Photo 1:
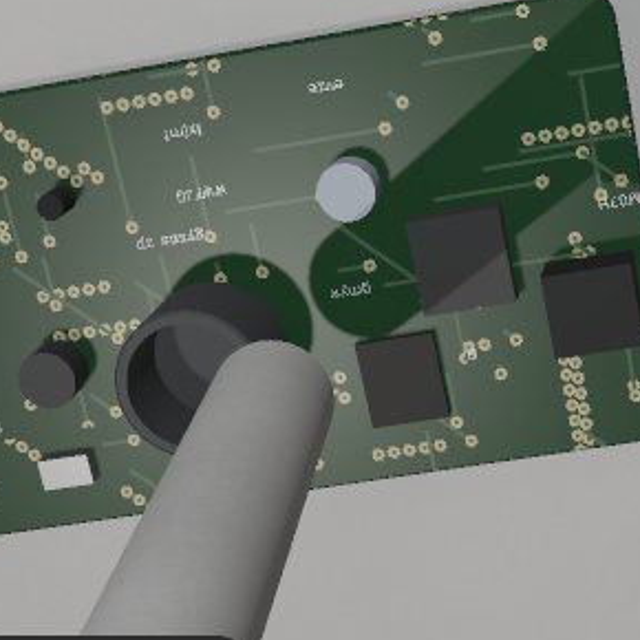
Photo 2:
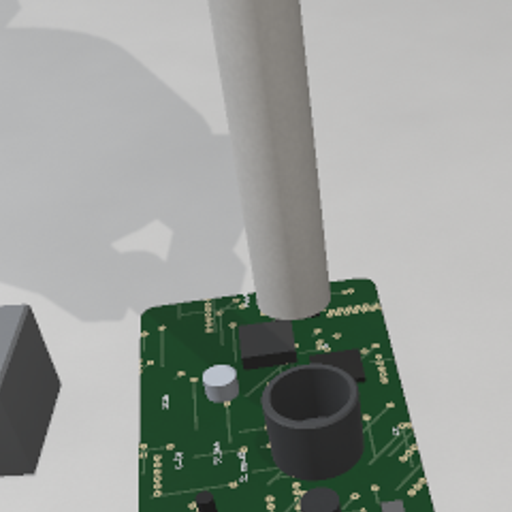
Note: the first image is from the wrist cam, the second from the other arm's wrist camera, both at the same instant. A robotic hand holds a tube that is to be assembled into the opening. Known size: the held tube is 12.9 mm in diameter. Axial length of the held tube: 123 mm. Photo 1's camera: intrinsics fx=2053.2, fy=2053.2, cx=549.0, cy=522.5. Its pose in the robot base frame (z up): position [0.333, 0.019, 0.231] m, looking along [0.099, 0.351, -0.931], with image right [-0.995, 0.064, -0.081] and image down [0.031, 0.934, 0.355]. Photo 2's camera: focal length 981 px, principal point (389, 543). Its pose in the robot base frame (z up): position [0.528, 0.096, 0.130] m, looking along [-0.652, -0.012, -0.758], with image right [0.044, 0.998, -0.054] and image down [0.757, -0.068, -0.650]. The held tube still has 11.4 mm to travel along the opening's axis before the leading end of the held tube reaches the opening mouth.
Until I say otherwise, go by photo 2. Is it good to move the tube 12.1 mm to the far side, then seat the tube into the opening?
No. That move goes the wrong way. Tilt the tube's back end 5° to the near side, pivoting on its tip. Move the tube 12.1 mm to the near side. Then push it straight in.
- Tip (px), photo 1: (273, 399)
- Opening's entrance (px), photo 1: (190, 386)
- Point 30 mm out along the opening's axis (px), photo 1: (114, 476)
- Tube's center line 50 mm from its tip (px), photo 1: (196, 582)
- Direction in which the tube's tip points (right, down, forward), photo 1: [0.00, -0.36, 0.93]
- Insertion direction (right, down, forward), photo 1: [0.08, -0.35, 0.93]
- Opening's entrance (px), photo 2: (310, 393)
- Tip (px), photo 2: (294, 300)
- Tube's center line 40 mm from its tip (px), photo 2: (261, 59)
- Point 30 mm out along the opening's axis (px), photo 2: (287, 244)
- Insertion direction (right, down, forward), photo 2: [0.05, 0.65, 0.76]
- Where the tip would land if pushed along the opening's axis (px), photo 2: (302, 351)
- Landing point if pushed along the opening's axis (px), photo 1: (294, 368)
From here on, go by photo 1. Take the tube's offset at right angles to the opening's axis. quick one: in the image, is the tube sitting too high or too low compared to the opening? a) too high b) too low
a
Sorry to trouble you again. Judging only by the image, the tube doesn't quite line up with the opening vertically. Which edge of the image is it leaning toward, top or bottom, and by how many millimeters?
Top, 2.4 mm
